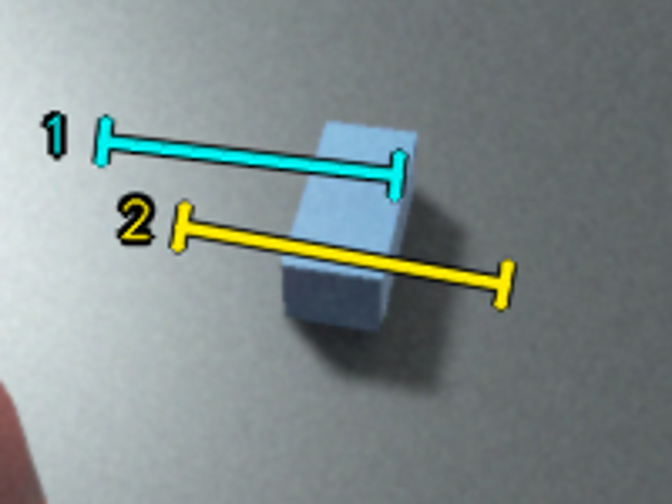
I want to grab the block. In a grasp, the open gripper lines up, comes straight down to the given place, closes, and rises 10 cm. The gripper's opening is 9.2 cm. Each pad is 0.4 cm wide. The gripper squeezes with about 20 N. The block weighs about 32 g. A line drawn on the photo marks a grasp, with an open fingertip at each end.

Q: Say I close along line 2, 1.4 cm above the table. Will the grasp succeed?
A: Yes.
